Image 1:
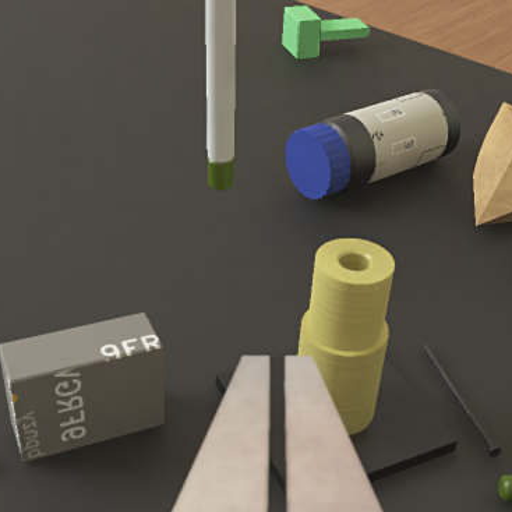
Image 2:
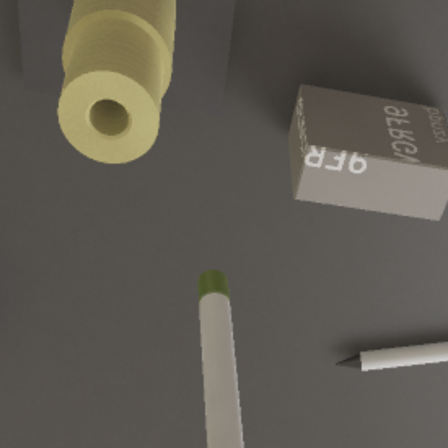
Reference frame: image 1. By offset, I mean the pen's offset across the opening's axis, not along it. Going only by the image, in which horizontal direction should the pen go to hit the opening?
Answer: Rightward
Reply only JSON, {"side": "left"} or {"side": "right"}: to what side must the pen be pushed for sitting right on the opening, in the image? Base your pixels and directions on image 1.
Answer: {"side": "right"}
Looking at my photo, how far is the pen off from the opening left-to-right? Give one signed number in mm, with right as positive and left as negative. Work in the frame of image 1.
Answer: -41.3 mm
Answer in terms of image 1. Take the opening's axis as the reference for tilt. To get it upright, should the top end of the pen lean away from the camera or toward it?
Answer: away
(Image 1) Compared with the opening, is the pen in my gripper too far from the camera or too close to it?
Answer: It's too far from the camera.
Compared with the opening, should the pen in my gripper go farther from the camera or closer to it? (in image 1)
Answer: It should go closer to the camera.
